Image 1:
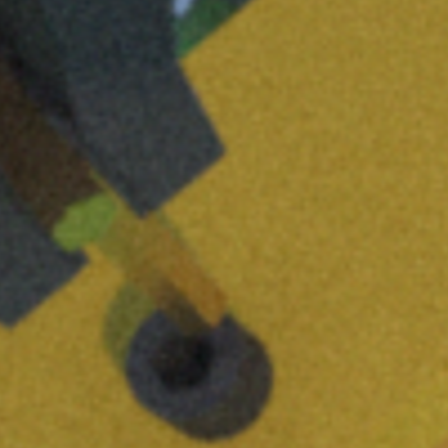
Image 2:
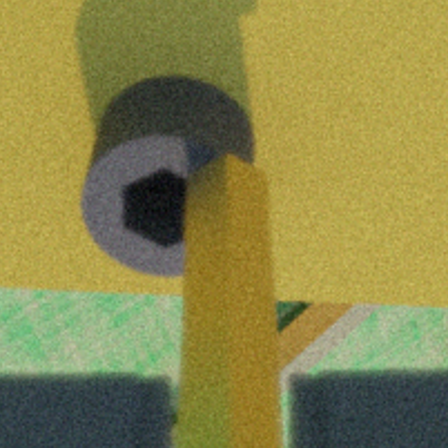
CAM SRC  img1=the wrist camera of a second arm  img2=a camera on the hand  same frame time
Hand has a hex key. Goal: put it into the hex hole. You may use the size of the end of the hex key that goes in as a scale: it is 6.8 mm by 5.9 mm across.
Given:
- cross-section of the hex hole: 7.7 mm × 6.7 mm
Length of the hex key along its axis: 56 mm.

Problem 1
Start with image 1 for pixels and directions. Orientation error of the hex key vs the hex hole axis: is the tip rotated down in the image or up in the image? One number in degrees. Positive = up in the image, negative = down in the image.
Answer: -5
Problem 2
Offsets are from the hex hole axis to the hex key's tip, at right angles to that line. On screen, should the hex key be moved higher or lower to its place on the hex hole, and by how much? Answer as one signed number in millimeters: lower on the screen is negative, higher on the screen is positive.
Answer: -5.0 mm
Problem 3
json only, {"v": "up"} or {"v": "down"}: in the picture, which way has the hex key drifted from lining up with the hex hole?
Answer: {"v": "up"}
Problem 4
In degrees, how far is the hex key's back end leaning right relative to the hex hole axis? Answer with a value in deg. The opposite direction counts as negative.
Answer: 0
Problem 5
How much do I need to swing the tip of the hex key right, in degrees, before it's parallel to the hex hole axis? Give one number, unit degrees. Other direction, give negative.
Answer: 0
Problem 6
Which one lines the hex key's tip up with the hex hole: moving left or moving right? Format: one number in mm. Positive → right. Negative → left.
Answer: -2.5
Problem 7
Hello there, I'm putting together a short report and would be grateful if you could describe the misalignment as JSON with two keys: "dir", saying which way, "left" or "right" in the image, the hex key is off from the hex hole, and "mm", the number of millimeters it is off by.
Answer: {"dir": "right", "mm": 2.5}
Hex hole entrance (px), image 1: [183, 359]
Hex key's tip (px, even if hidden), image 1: [200, 306]
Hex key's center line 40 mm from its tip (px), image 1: [41, 144]
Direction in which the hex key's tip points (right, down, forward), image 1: [0.40, 0.37, 0.84]
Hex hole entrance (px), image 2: [165, 208]
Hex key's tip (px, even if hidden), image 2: [227, 190]
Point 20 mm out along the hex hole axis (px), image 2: [137, 386]
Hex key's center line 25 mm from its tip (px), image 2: [229, 401]
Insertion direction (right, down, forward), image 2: [0.05, -0.49, 0.87]
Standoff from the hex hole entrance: 1.3 mm
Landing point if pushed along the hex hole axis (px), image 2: [228, 181]
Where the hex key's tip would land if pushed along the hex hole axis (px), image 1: [204, 310]
